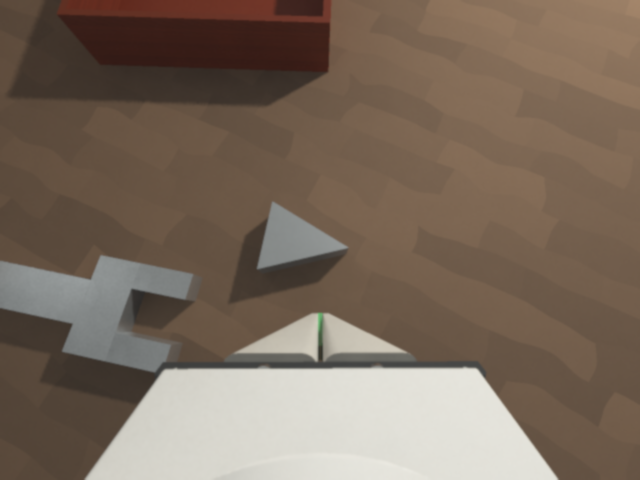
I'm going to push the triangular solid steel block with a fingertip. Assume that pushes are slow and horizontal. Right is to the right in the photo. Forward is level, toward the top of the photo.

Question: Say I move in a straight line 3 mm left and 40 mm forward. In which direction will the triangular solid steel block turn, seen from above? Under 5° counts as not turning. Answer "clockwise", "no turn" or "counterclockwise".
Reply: counterclockwise
